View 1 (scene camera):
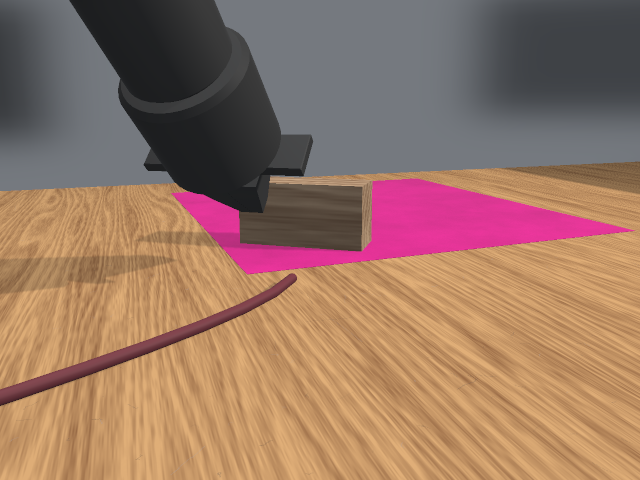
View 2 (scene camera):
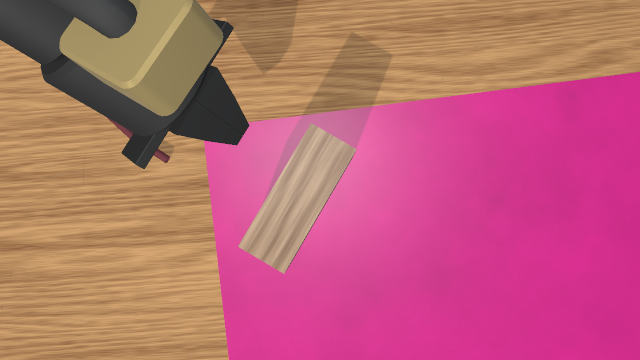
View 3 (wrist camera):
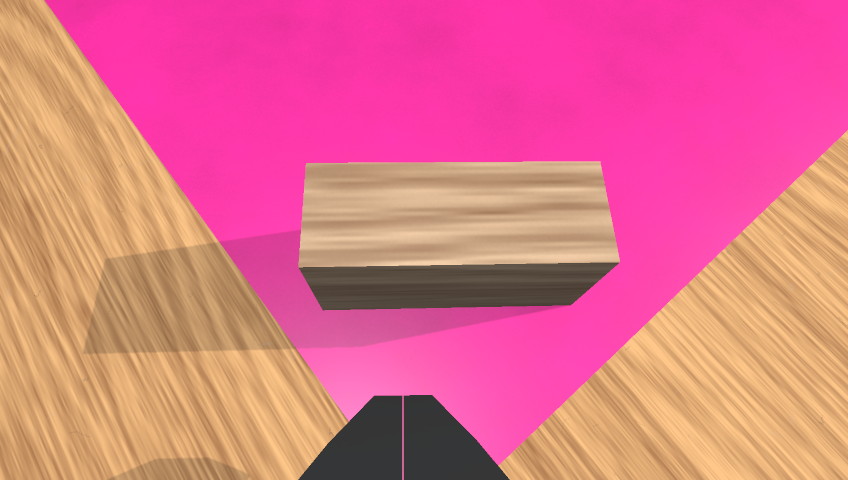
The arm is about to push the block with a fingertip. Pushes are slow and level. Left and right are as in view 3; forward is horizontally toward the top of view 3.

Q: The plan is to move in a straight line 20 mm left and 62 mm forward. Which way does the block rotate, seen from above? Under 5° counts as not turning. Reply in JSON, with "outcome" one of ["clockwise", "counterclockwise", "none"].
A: {"outcome": "clockwise"}

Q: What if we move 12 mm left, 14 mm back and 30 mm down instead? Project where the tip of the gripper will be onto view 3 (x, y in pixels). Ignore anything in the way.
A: (361, 469)
